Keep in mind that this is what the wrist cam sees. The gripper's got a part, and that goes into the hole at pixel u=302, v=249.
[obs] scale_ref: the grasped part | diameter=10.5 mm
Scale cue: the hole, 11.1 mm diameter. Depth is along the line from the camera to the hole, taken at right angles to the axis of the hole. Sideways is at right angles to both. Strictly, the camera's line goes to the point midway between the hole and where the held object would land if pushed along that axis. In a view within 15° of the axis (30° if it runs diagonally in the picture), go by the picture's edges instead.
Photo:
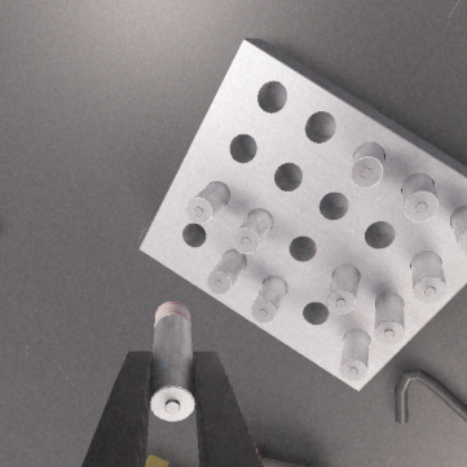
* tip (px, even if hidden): [172, 316]
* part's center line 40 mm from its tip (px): [172, 394]
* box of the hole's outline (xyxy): [289, 236, 316, 261]
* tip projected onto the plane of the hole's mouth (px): [236, 234]
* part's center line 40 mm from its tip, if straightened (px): [117, 387]
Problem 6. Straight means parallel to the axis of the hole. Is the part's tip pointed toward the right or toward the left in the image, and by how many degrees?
Toward the left, 17.9°
